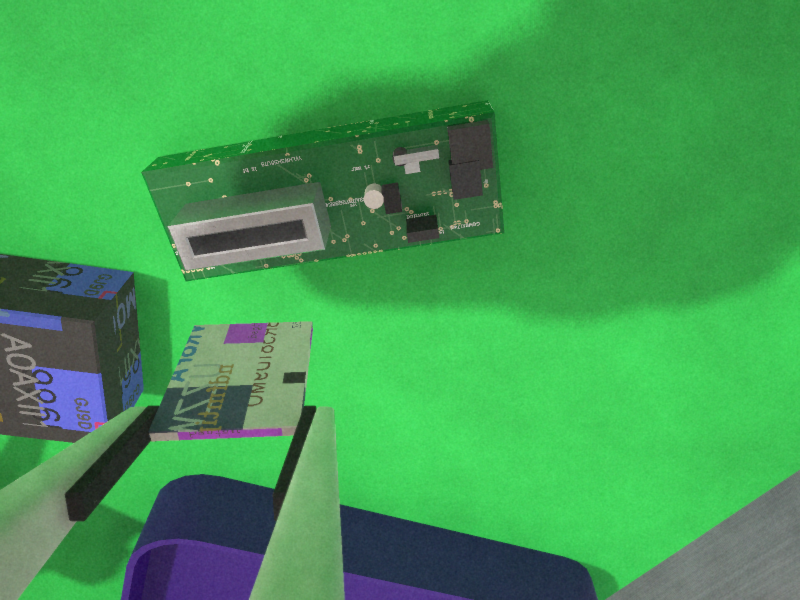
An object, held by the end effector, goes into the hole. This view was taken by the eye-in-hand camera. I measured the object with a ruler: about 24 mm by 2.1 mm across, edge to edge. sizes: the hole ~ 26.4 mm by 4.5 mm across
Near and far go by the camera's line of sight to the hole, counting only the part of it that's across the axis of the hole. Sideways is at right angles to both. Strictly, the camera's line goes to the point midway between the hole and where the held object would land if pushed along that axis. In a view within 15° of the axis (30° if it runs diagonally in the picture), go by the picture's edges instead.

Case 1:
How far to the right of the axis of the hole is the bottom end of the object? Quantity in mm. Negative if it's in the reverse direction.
8.9
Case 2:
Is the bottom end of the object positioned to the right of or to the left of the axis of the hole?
Right
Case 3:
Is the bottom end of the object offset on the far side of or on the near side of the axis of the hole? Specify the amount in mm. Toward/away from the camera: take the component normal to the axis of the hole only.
Far side, 7.9 mm
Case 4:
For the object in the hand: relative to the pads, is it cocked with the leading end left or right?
Left
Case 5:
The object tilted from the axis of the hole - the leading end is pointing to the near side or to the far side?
Far side
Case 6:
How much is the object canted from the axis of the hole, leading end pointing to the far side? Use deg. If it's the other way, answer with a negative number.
2
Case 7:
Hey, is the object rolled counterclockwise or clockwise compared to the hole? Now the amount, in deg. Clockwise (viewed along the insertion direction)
Clockwise, 10°
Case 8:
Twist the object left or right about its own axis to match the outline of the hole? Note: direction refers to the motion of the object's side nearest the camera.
Left
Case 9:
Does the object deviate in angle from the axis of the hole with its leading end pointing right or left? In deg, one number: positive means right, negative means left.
-3
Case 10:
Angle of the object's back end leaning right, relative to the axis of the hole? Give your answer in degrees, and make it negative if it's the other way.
3
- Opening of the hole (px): (246,238)
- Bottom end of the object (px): (254,326)
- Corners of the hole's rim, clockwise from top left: (187,238), (301,220), (306,239), (194,256)
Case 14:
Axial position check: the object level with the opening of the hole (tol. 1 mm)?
No
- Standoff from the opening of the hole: 18.9 mm
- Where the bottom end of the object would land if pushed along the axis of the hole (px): (271,282)
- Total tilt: 4°
